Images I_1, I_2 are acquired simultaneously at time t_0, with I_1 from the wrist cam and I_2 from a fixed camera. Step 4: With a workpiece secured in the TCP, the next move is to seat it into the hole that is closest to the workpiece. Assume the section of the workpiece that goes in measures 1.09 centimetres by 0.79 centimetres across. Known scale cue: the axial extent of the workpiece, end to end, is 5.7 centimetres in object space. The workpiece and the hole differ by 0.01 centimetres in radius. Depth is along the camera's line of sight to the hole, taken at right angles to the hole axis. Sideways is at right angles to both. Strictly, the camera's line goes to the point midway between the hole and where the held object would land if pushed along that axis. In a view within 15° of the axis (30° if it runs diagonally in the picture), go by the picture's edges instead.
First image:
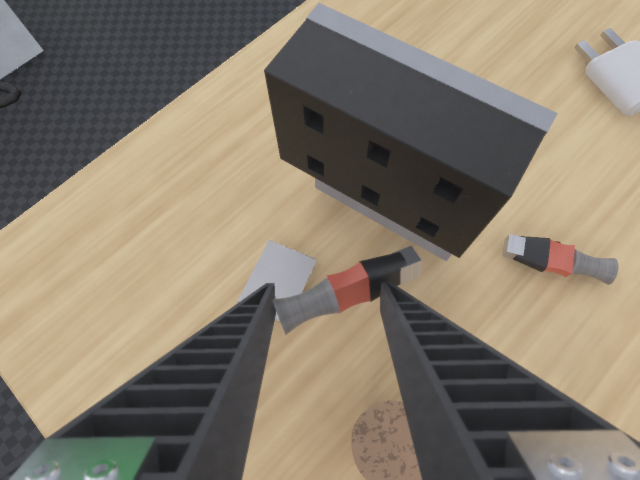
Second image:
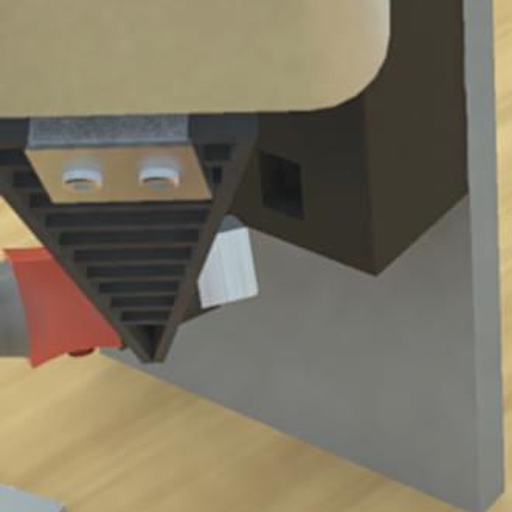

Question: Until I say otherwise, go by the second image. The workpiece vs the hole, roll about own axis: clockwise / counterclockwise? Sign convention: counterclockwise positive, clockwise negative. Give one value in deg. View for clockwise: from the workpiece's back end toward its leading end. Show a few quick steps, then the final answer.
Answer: Across its leading end, its midline runs from (240, 222) to (251, 285)
Matched to the hole, that would run from (244, 226) to (248, 281)
So it's rolled about 19° counterclockwise
So: 19
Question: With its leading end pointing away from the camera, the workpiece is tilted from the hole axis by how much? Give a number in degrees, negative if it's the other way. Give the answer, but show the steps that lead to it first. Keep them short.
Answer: If it were straight, the workpiece would be seen about 53° from end-on
It's seen about 78° from end-on
Its back end leans 78 - 53 = 25° farther from the camera, so its leading end points closer to the camera
So: -25
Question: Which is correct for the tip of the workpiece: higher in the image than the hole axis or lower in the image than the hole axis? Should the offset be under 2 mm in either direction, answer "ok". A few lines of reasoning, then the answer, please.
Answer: Leading end at (246, 254), hole at (281, 185)
Gap along the axis ≈ 13.1 mm
Pushed straight in, it lands at (297, 210)
Its miss has a component of 29.8 px down in the image
Scale that way ≈ 6.42 px/mm
Offset = 29.8 / 6.42 = 4.6 mm
So: lower
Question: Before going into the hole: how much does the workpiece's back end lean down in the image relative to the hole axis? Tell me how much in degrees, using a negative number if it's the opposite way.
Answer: -26
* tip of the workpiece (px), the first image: (416, 261)
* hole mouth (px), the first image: (427, 227)
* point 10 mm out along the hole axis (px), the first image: (415, 247)
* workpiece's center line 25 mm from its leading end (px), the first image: (357, 285)
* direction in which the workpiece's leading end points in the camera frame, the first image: [0.92, -0.36, 0.14]
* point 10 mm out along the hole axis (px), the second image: (241, 218)
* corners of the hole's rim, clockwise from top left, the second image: (257, 148), (299, 164), (304, 222), (262, 206)
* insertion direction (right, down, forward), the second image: [0.53, -0.50, 0.69]
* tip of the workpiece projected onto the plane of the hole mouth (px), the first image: (431, 234)
